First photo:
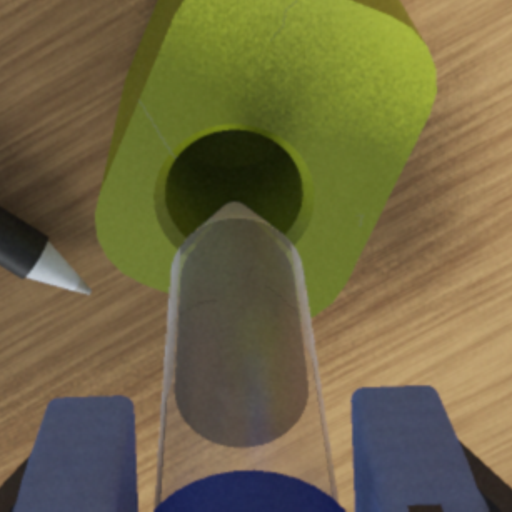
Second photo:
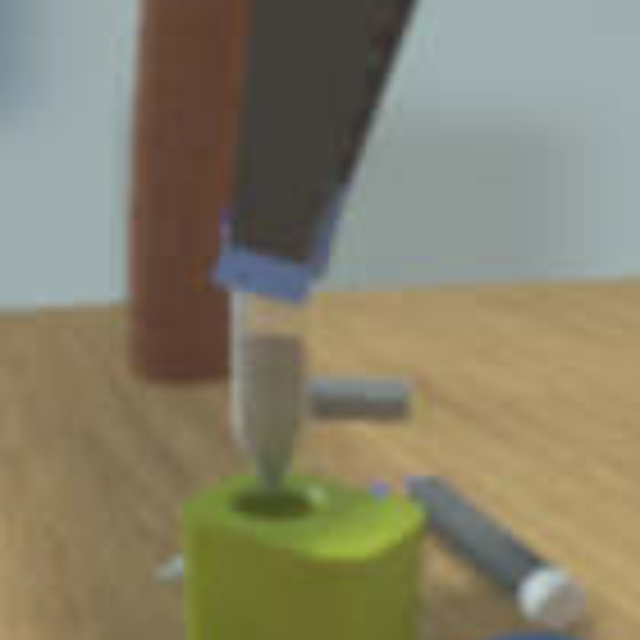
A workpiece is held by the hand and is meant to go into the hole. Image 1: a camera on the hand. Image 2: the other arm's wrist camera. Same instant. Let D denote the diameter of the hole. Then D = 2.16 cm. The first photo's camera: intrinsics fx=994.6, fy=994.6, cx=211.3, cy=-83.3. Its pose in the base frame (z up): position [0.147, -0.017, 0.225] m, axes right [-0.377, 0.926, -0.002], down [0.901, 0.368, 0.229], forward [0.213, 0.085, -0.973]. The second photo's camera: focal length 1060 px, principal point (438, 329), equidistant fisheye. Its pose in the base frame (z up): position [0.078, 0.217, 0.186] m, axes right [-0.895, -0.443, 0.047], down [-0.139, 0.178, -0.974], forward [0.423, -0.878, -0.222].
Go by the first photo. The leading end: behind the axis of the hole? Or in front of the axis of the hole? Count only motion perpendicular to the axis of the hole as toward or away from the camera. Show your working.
The first photo: leading end at (234, 215), hole at (234, 198)
The second photo: leading end at (271, 490), hole at (276, 500)
Let g be the gap along the axis, d the offset away from the first photo's camera, and s the offset to the right in the first photo
s ≈ 0.0 mm
In the first photo it looks 2.5 mm out along the axis: 0.49 g + 0.87 d = 2.5
In the second photo it looks 2.3 mm out along the axis: 0.93 g + 0.07 d - 0.37 s = 2.3
Solving: g = 2.4 mm, d = 1.5 mm
Answer: behind
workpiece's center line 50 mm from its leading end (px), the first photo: (244, 468)
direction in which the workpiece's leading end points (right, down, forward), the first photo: [0.00, -0.23, 0.97]
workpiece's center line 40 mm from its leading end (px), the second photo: (271, 334)
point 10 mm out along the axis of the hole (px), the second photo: (276, 462)
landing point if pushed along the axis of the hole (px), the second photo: (271, 499)
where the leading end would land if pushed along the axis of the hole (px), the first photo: (234, 207)

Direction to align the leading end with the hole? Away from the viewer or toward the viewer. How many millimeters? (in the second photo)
toward, 0.3 mm

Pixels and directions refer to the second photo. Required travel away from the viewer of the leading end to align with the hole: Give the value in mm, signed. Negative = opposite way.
-0.3
